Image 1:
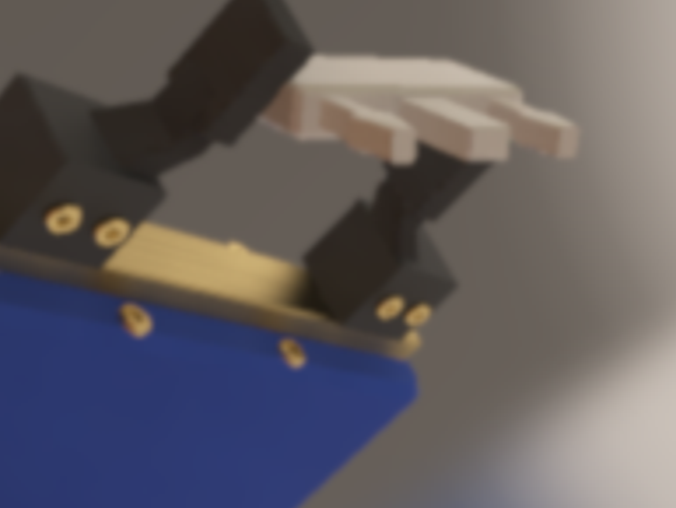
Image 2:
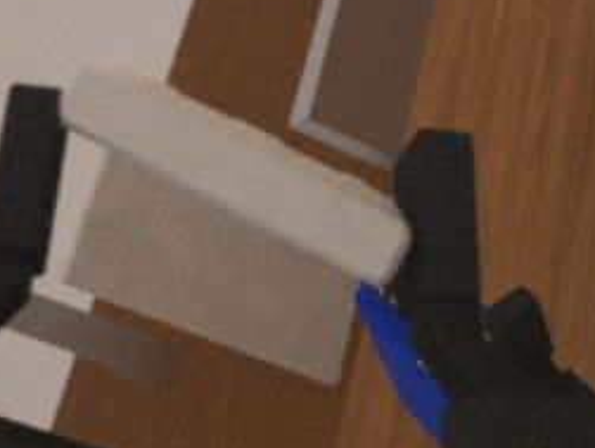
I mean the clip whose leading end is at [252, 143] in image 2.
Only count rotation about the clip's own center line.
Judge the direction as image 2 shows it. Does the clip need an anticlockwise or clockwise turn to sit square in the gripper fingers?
Anticlockwise

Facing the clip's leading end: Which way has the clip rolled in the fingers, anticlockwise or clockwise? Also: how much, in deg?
Anticlockwise, 19°

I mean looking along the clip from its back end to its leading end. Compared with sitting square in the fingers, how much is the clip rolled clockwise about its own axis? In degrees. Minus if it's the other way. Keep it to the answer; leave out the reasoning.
+19

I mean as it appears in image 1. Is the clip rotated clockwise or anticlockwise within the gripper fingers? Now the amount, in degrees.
Anticlockwise, 19°
